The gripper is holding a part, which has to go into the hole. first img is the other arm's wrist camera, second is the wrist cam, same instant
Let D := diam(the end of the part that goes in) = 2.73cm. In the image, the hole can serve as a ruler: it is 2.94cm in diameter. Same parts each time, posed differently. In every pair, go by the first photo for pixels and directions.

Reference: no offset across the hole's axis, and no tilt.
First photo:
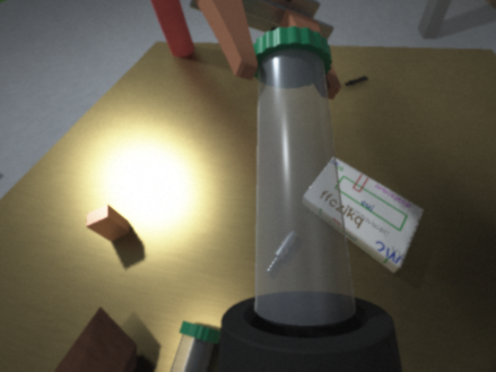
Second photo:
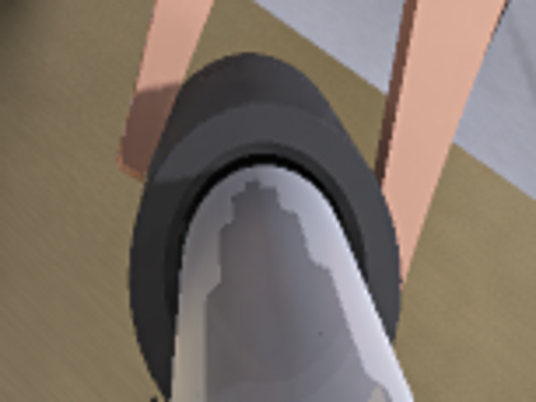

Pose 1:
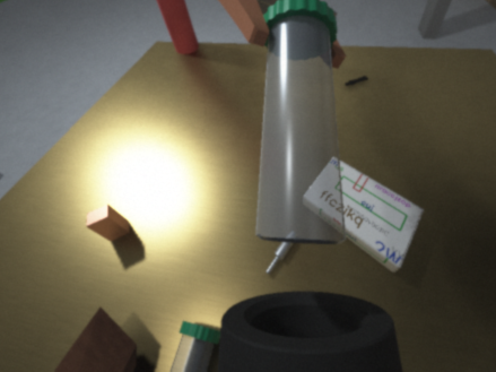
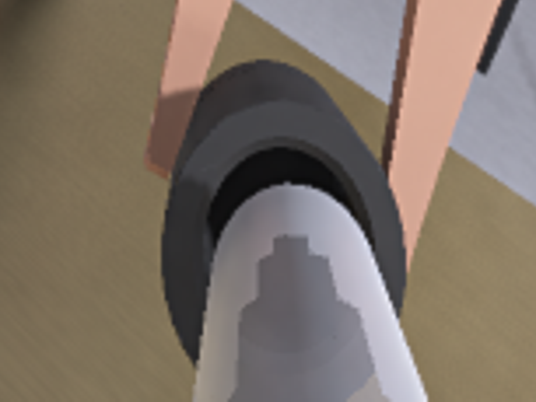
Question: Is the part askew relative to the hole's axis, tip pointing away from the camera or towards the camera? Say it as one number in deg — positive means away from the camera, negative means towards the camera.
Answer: -1
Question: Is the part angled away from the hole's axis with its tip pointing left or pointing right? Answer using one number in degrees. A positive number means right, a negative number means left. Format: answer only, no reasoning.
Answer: -3
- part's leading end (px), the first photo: (299, 240)
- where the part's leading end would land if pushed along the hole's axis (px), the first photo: (303, 312)

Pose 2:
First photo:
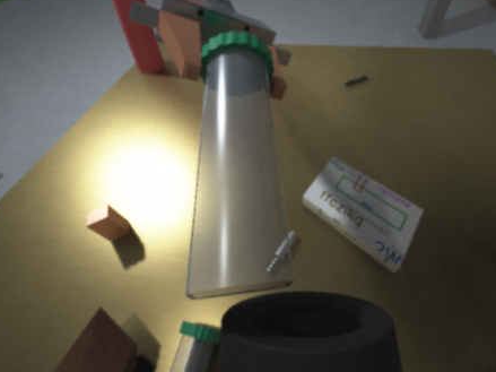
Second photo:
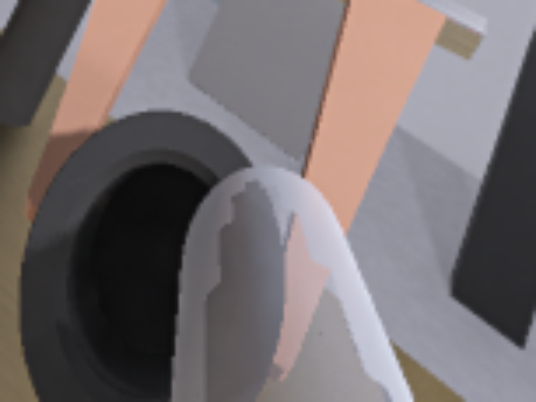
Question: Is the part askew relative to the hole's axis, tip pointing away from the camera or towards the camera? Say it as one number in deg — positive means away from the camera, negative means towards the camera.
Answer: -12
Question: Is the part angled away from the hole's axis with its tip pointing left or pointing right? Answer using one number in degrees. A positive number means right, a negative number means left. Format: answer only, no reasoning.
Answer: 5
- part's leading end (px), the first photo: (241, 292)
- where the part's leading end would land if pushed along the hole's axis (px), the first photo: (240, 325)

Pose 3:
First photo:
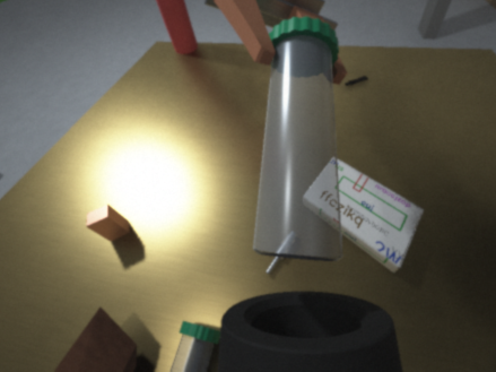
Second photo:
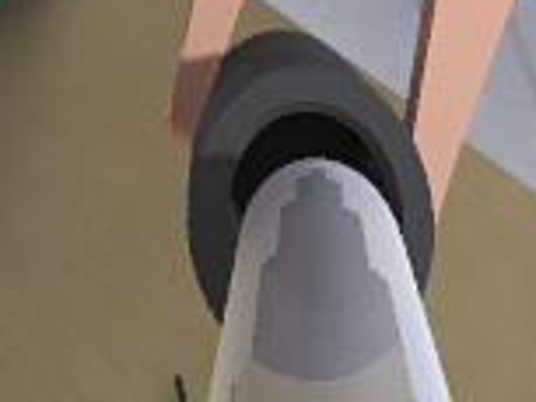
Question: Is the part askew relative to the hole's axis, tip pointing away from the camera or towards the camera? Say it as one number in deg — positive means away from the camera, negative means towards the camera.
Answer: -4
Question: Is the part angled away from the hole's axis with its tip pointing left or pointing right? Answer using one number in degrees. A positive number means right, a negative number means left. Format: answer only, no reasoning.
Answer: -5
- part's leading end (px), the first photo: (296, 256)
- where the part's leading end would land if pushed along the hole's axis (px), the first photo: (299, 309)
